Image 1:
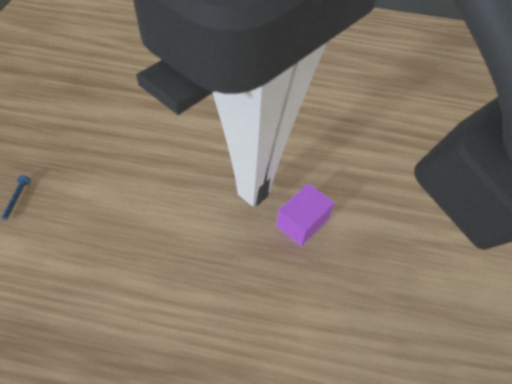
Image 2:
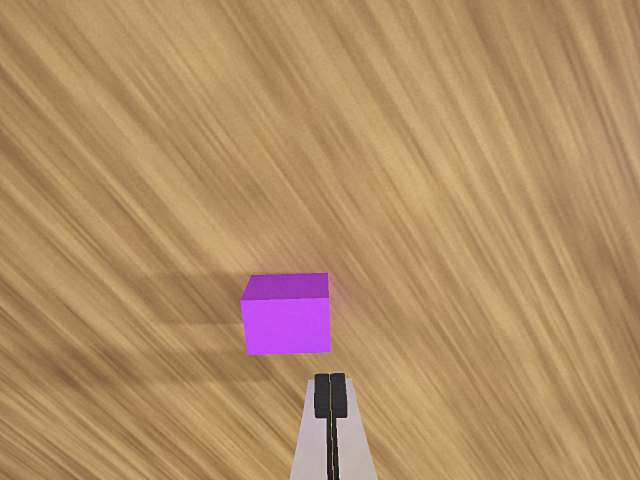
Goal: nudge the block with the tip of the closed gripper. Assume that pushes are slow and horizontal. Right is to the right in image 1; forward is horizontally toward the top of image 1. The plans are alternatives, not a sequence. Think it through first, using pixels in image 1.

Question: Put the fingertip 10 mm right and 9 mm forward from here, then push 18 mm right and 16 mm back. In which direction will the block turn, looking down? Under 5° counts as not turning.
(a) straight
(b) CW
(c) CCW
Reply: Center of mass: (304, 214)
Path: (269, 183) to (298, 204)
The line of the push goes through the center of mass.
That leaves almost no lever to turn it.
Answer: a

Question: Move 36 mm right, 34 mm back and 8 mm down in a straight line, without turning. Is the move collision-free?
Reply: Path of the gripper's tip: (254, 194) to (313, 249)
Height above the table: 13 mm to 6 mm
After 13 mm, a finger hits the block at (285, 204).
Answer: No

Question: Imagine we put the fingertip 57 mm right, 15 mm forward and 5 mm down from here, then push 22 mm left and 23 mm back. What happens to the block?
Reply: Center of mass: (304, 214)
Path: (339, 182) to (309, 210)
The line of the push goes through the center of mass.
That leaves almost no lever to turn it.
Answer: It slides along with almost no turn.

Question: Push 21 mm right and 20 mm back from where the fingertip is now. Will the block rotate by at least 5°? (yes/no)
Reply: Center of mass: (304, 214)
Path: (254, 194) to (288, 221)
Looking along the push, its line passes 14 mm right of the center of mass.
Pushing on the right turns it counterclockwise.
Answer: yes

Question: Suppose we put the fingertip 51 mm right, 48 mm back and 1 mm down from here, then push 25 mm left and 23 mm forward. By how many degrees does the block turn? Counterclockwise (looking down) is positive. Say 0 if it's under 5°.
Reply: Center of mass: (304, 214)
Path: (343, 265) to (297, 229)
Looking along the push, its line passes 13 mm left of the center of mass.
Pushing on the left turns it clockwise.
Answer: -34

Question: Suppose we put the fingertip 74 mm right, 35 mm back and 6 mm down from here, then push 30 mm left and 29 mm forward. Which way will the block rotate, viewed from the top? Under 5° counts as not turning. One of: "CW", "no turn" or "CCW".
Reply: Center of mass: (304, 214)
Path: (375, 250) to (321, 210)
Looking along the push, its line passes 11 mm right of the center of mass.
Pushing on the right turns it counterclockwise.
Answer: CCW
